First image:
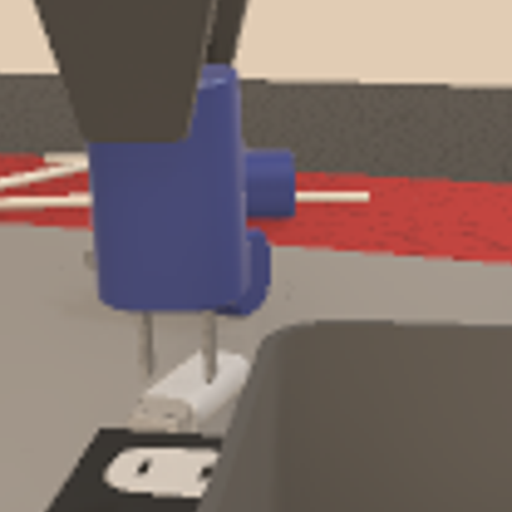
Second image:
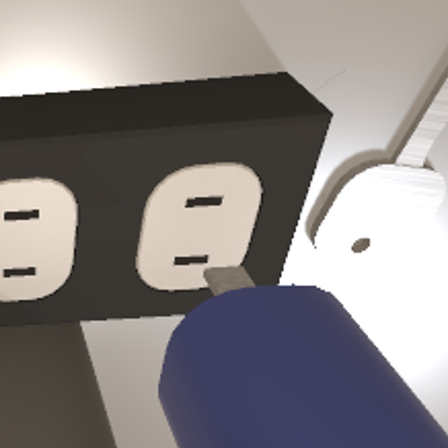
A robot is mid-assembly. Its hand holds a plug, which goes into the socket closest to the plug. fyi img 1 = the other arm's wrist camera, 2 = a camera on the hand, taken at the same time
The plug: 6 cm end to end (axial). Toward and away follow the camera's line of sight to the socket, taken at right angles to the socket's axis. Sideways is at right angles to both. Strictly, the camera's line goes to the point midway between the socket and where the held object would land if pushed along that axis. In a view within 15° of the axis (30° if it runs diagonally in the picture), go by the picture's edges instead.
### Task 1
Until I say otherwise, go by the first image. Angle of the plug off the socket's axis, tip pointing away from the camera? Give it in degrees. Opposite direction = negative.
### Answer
0
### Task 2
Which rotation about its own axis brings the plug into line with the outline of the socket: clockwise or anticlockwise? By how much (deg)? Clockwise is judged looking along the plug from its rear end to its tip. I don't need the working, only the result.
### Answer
0°
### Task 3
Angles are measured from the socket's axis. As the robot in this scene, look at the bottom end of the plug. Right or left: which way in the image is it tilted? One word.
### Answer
right
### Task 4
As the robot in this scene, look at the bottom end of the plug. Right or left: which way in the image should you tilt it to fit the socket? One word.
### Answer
left
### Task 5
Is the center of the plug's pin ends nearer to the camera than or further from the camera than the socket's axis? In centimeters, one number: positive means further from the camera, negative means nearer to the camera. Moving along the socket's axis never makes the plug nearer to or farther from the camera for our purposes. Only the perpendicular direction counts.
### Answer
-0.29
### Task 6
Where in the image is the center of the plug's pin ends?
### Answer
[179, 377]
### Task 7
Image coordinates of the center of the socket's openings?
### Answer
[174, 470]
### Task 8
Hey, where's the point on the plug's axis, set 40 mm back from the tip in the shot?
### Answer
[167, 177]
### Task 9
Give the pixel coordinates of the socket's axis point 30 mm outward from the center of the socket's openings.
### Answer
[169, 328]
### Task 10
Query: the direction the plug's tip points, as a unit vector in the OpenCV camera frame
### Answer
[0.08, 0.97, 0.22]
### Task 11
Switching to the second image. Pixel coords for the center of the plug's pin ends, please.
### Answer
[213, 301]
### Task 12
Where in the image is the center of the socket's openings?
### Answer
[197, 231]
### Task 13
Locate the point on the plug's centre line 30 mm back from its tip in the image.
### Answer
[275, 409]
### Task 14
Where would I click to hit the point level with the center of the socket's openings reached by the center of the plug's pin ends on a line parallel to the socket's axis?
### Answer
[182, 242]
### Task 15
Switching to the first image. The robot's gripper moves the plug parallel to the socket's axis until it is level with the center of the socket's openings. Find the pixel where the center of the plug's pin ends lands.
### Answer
[182, 476]
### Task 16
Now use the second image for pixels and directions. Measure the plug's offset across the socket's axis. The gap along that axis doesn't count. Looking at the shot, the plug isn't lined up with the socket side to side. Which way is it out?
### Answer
Left
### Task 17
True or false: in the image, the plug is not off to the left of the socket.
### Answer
False
